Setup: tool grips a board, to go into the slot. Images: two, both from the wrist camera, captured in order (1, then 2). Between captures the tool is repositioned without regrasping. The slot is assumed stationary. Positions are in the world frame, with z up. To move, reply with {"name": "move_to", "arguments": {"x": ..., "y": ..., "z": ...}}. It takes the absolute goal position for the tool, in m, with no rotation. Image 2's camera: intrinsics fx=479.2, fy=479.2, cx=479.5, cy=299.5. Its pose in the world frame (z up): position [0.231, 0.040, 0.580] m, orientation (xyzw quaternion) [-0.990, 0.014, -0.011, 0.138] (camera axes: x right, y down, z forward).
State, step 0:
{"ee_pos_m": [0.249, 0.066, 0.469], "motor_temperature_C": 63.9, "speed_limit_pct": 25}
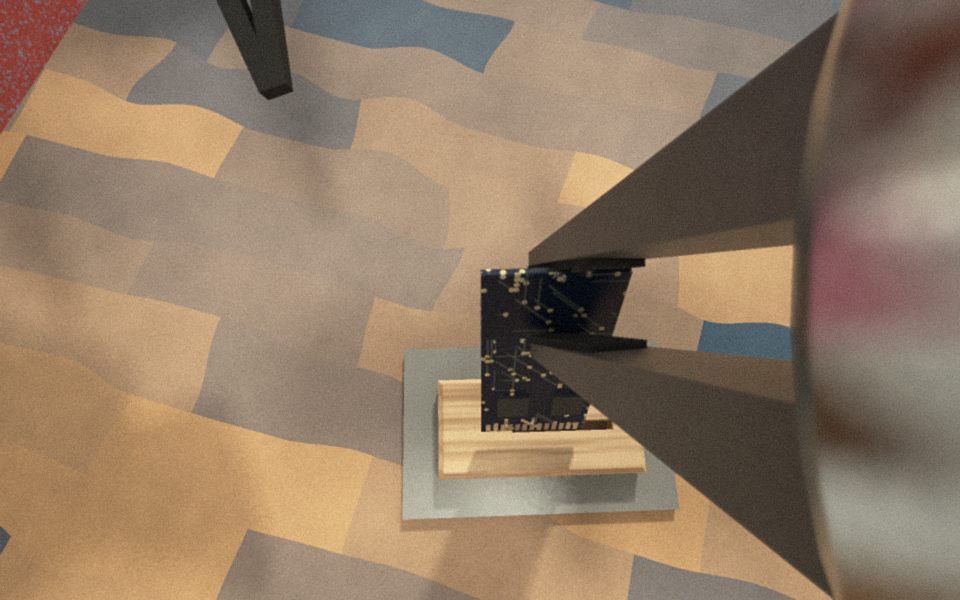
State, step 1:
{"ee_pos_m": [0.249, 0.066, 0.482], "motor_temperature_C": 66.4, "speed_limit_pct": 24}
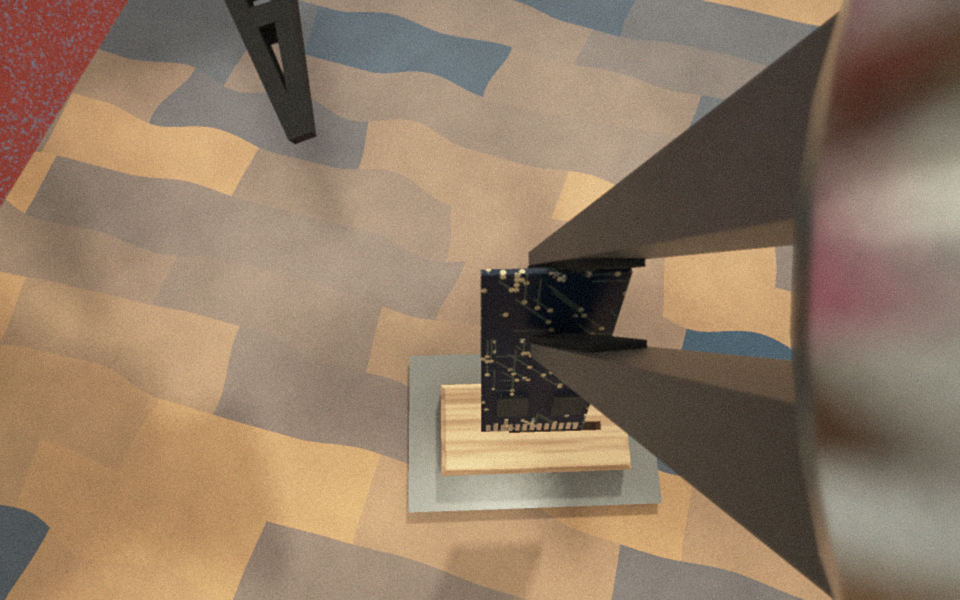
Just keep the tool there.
{"name": "move_to", "arguments": {"x": 0.249, "y": 0.066, "z": 0.482}}

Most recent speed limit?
24%
